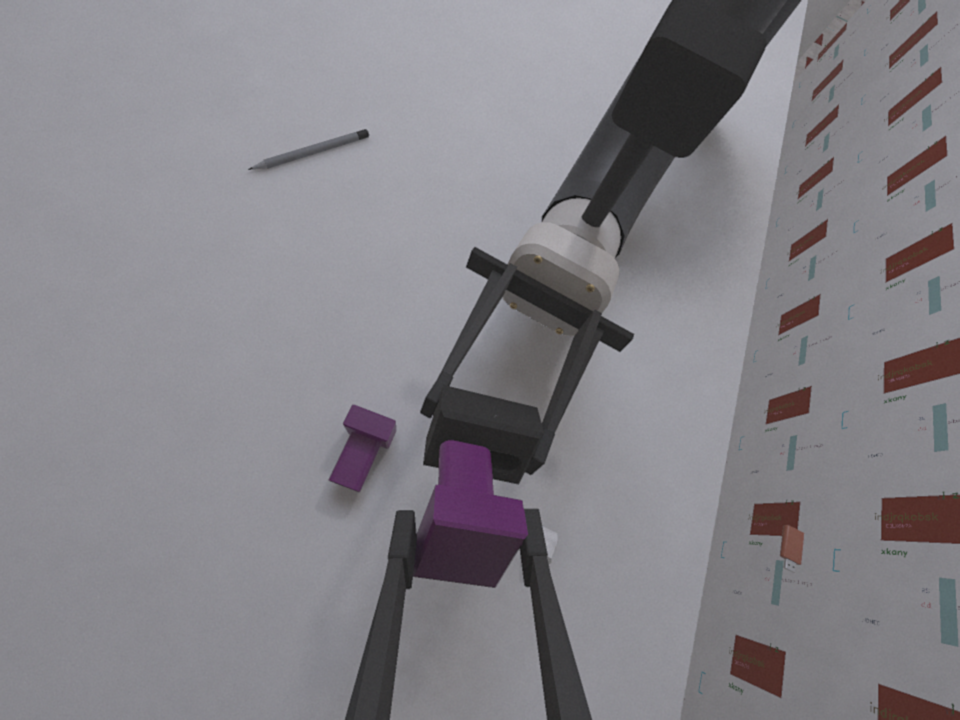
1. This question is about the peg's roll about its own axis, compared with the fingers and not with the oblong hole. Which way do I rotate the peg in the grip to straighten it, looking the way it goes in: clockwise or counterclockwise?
counterclockwise
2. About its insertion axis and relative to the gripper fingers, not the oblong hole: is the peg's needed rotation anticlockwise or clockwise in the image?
anticlockwise
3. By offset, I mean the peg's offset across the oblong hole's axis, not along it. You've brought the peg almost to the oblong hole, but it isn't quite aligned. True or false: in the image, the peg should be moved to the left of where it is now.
False
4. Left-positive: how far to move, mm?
-13 mm
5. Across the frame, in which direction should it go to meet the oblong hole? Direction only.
right
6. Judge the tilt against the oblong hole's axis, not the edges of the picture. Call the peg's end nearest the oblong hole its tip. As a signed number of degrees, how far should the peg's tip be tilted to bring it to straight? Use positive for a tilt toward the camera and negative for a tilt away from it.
-2.8°
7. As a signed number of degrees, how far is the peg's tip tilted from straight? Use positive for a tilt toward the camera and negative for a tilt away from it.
+2.8°
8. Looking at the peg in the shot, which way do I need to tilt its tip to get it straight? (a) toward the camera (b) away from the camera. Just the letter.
b
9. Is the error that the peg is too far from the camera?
No
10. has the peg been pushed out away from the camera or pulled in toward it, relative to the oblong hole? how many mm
pulled in toward the camera, 12 mm
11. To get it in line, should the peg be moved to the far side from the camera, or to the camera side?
To the far side from the camera, 12 mm.
